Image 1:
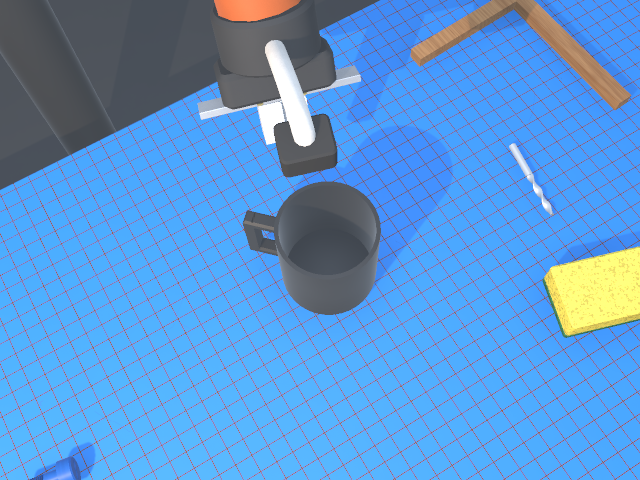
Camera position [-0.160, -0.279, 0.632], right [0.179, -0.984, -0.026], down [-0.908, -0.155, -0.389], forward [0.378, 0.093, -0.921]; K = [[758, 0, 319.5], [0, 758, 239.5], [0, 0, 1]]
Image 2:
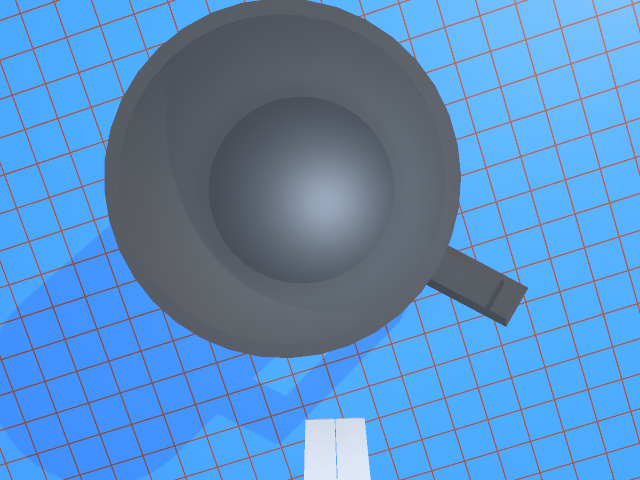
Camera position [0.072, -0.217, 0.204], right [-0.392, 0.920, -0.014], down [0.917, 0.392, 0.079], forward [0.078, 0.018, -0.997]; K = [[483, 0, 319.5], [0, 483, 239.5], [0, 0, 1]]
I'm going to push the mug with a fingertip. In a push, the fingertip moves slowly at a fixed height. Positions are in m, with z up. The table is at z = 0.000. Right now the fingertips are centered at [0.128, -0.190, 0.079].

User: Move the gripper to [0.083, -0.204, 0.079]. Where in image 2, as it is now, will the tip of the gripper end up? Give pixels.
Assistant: [357, 258]

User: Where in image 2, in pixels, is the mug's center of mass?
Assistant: [311, 197]

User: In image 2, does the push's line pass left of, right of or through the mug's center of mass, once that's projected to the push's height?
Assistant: Right of it

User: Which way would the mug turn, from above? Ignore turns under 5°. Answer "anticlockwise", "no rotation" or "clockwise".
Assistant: anticlockwise

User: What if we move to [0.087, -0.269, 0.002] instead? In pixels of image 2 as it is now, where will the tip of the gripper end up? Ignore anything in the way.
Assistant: [197, 184]

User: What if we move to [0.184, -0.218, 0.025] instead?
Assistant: [210, 466]

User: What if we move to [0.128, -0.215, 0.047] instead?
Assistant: [265, 357]
